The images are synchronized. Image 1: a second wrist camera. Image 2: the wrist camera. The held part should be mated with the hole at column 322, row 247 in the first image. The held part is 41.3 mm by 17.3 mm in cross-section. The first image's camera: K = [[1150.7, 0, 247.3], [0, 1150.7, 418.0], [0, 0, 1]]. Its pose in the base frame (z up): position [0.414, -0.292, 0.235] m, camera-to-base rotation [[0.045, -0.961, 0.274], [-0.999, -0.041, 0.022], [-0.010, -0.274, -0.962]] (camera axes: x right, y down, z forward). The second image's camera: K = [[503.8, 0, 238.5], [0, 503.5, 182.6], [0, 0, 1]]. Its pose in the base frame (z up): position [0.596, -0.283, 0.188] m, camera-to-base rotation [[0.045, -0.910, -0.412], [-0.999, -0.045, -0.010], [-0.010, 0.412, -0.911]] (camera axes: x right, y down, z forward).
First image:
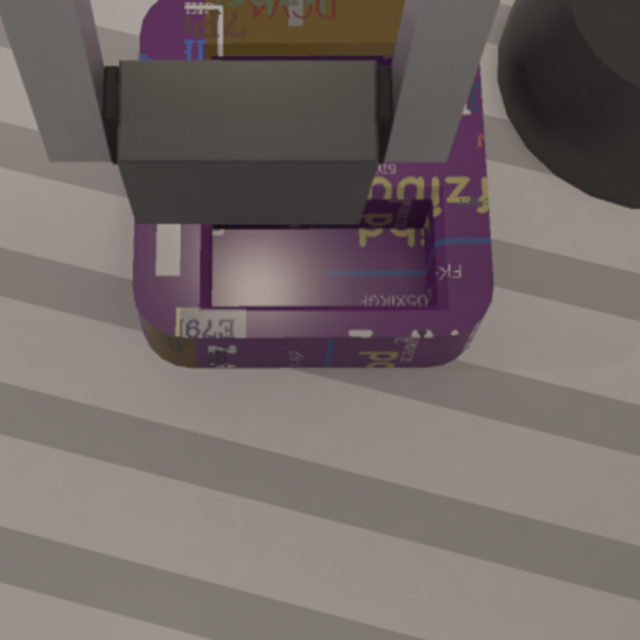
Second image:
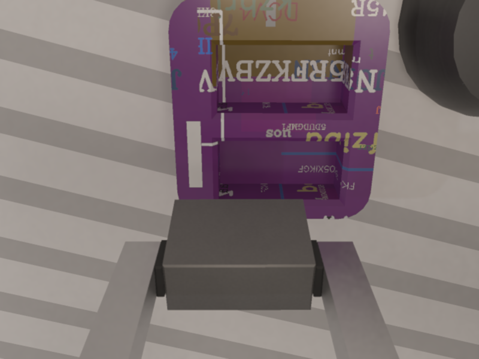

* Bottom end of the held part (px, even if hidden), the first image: [247, 180]
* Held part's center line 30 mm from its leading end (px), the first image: [247, 116]
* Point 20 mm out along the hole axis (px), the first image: [328, 206]
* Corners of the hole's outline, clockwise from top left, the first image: [209, 195], [434, 194], [439, 301], [208, 302]
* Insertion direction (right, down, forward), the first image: [0.01, 0.27, 0.96]
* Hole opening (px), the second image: [280, 172]
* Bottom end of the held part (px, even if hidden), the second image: [238, 219]
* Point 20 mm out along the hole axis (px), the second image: [283, 194]
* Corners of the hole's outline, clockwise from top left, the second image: [217, 142], [345, 143], [340, 201], [218, 201]
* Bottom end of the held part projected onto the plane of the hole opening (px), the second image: [239, 177]
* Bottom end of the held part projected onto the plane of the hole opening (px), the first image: [249, 257]
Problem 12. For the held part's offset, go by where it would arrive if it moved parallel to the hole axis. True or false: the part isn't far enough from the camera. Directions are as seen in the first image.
True
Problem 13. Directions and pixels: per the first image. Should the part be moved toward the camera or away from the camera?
away from the camera
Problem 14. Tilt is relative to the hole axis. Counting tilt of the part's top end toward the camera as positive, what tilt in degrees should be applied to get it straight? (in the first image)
-8.0°
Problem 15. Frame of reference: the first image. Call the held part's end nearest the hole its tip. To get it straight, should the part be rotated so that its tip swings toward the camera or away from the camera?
Toward the camera
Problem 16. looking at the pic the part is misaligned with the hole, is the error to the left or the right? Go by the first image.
to the left
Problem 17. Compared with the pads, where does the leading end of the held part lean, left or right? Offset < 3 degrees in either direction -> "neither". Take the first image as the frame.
neither
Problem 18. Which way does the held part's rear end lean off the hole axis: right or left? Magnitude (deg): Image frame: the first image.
Right, 1.2 degrees
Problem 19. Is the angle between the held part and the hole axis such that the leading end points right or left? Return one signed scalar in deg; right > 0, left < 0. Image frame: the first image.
-1.2
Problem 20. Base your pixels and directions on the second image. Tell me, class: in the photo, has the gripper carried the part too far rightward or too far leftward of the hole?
It has carried it too far leftward.
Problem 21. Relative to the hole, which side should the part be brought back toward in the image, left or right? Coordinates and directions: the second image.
Right
